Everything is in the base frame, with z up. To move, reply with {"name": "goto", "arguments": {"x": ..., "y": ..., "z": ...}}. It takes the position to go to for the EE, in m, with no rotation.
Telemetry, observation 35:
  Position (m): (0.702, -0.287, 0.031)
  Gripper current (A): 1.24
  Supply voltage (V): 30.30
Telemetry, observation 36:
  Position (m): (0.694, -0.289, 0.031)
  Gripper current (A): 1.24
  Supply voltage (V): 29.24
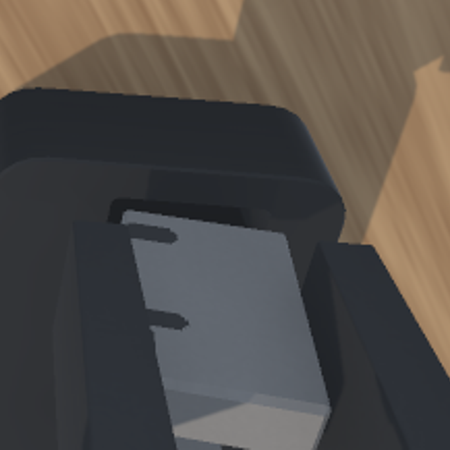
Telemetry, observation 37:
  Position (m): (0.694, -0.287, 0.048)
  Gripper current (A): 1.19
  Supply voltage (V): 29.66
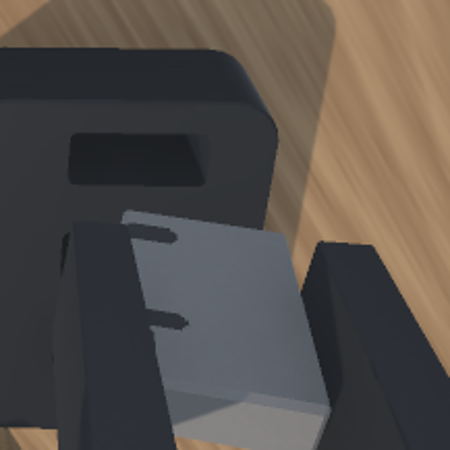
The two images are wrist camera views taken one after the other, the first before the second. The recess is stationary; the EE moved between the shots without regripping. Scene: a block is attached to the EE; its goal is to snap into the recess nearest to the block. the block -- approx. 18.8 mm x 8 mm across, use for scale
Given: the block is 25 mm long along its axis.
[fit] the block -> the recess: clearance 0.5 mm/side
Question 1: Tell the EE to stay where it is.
{"name": "goto", "arguments": {"x": 0.694, "y": -0.287, "z": 0.048}}
